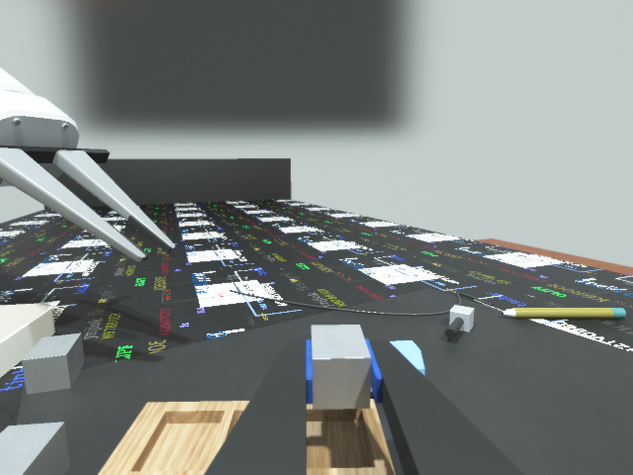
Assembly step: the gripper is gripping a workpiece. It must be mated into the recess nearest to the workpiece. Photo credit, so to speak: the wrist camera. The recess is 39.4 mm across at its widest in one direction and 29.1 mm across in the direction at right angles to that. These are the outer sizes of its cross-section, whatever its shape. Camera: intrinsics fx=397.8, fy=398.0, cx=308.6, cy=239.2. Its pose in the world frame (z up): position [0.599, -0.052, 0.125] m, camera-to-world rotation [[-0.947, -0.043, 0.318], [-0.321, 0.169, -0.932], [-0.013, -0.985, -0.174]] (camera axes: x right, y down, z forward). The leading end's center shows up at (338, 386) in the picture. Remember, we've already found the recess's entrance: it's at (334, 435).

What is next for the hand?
It's lined up and straight, so guide it straight in.
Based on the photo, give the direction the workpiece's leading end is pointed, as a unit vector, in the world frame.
[0.00, 0.00, -1.00]
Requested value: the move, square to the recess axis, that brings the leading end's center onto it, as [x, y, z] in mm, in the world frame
[1.6, -0.3, 0.0]
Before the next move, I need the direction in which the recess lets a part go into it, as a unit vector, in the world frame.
[0.00, 0.00, -1.00]
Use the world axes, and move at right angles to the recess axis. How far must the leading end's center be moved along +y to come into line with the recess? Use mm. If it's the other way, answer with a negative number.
-0.3
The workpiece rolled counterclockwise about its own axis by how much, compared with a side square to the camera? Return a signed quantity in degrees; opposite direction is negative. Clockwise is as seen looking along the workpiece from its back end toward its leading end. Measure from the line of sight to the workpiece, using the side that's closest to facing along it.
4
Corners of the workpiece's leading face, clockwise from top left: (311, 368), (359, 367), (370, 408), (312, 409)
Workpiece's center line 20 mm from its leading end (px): (338, 342)
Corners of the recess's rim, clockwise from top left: (302, 409), (361, 408), (375, 467), (301, 468)
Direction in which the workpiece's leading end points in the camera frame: [0.01, 0.98, 0.18]
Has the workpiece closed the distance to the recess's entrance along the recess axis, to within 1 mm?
No
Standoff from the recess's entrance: 23.8 mm
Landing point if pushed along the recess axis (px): (338, 436)
